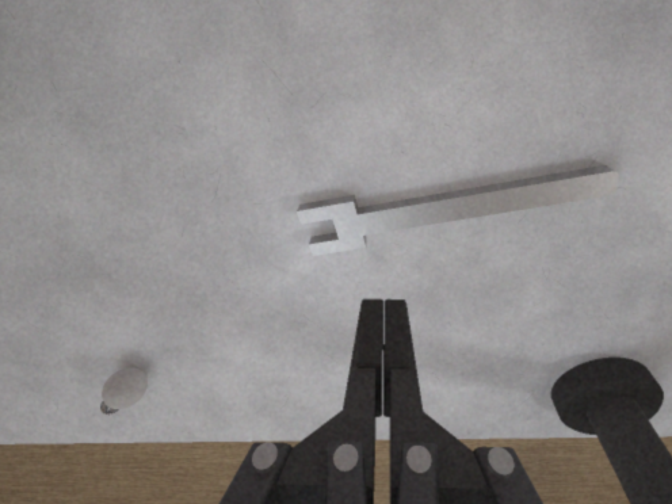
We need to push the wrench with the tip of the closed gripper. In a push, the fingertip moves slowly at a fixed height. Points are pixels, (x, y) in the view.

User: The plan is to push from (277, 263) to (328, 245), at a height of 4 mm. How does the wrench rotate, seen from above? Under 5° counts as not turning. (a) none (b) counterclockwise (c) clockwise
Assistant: a
